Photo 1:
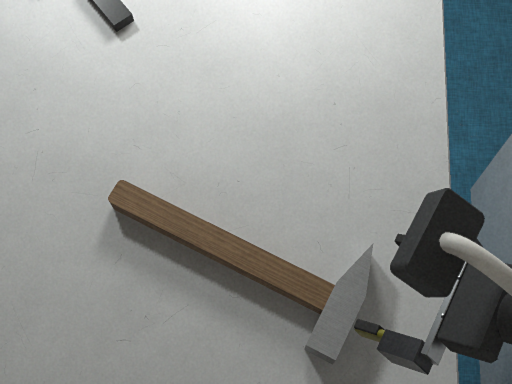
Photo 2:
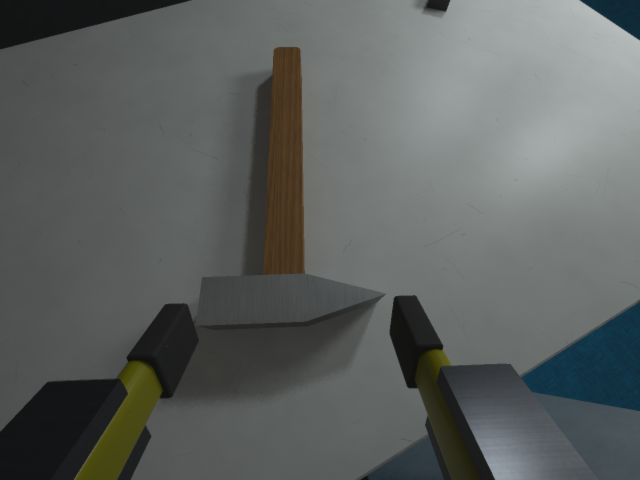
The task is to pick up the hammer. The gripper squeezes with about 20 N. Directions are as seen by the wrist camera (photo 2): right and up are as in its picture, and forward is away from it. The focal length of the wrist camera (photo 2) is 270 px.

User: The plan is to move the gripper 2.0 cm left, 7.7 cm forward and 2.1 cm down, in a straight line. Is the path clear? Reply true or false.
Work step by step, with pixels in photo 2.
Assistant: Path of the gripper's tip: (293, 319) to (275, 316)
Height above the table: 9.6 cm to 1.7 cm
After 6.4 cm, a finger hits the hammer at (203, 325).
Answer: false

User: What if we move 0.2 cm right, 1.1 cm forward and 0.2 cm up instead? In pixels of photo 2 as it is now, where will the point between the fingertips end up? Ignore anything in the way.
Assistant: (301, 307)

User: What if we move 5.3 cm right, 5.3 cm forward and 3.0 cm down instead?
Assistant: (392, 345)

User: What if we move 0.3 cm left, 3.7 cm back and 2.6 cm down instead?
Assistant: (267, 468)

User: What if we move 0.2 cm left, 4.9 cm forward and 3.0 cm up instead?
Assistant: (299, 240)
